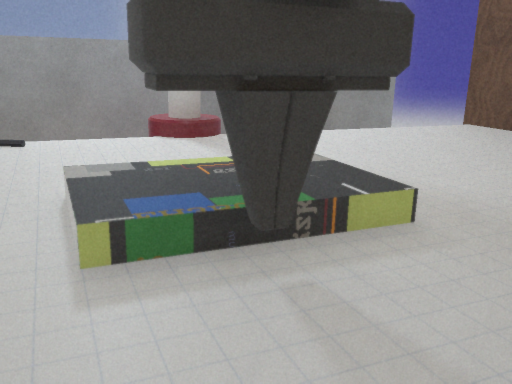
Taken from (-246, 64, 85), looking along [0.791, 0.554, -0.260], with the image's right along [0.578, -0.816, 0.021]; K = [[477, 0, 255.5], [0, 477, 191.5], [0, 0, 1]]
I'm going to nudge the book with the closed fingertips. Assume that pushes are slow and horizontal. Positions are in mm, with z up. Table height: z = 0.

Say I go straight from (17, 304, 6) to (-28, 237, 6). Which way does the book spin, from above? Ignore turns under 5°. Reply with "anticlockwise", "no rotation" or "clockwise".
no rotation
